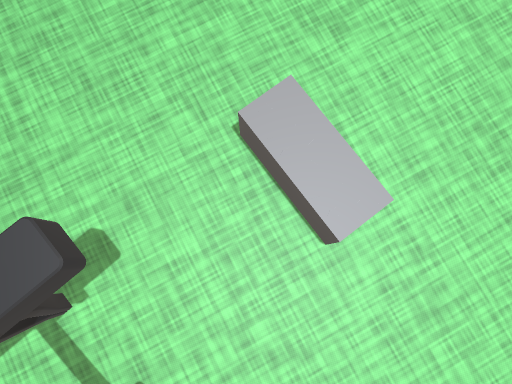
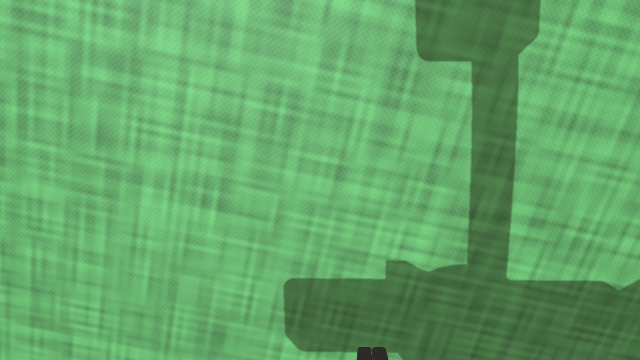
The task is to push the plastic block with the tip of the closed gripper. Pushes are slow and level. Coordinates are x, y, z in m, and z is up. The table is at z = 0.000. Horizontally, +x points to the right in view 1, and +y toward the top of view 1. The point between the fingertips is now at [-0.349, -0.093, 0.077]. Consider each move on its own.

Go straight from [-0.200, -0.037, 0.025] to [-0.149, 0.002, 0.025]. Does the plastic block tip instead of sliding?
No.

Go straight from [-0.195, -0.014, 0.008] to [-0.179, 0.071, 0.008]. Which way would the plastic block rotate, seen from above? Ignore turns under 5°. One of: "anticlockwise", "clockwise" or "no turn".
clockwise

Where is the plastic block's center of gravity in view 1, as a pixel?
[309, 163]

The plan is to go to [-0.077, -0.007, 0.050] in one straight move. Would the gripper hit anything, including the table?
Yes

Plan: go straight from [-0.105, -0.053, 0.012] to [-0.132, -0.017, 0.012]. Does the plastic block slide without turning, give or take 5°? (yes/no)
yes

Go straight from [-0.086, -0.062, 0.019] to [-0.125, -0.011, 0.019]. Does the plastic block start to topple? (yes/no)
no

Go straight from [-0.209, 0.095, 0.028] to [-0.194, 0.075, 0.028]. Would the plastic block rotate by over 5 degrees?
No

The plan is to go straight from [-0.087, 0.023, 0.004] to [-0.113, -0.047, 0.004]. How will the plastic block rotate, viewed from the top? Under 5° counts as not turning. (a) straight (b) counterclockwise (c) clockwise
c

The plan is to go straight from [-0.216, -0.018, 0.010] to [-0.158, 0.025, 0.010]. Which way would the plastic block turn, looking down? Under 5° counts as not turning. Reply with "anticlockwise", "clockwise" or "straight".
straight

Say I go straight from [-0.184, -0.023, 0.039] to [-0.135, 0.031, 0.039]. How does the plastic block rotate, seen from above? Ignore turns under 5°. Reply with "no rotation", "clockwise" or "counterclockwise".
counterclockwise
